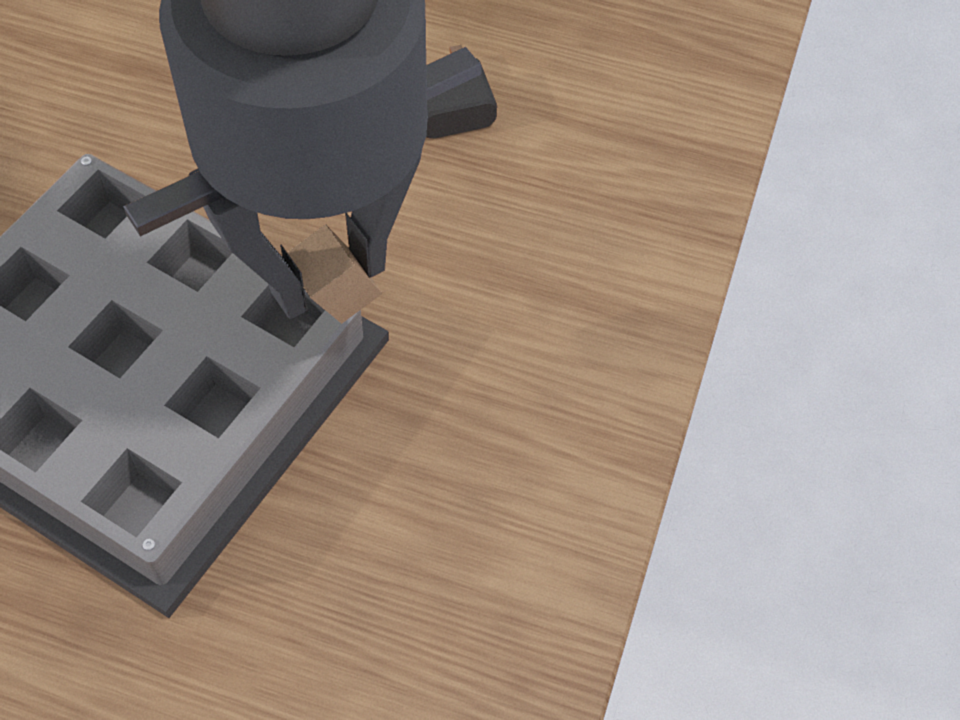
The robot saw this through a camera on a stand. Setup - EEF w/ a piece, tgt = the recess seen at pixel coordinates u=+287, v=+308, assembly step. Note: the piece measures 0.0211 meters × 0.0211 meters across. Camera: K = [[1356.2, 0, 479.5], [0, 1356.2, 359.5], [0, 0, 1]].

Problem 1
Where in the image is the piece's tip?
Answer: (348, 289)

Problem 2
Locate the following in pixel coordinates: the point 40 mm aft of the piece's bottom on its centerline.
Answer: (319, 261)

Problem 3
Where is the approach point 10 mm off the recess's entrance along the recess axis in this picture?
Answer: (284, 296)

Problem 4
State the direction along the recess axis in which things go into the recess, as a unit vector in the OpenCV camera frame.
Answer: [-0.02, 0.51, 0.86]

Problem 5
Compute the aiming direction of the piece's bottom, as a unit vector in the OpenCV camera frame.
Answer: [0.19, 0.21, 0.96]

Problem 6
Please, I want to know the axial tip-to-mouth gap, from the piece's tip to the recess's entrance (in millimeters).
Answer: 29.2 mm

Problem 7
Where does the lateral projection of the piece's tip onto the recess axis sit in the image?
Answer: (280, 270)

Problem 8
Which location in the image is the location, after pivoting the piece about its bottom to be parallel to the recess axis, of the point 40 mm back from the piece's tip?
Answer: (342, 232)

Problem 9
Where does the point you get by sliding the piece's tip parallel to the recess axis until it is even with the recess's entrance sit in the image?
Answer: (352, 326)

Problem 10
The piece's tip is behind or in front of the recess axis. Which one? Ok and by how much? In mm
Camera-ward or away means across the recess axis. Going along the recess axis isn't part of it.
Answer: in front, 14.1 mm

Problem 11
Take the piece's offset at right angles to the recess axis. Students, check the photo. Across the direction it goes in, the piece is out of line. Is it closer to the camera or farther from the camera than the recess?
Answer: Closer

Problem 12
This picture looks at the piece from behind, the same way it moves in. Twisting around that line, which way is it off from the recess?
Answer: Clockwise.

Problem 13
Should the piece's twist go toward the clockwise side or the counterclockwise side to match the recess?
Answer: counterclockwise

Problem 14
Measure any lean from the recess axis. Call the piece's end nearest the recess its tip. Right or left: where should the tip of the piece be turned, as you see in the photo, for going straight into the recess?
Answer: left

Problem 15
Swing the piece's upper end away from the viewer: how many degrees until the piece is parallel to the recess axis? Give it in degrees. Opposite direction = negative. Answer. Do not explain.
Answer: 16
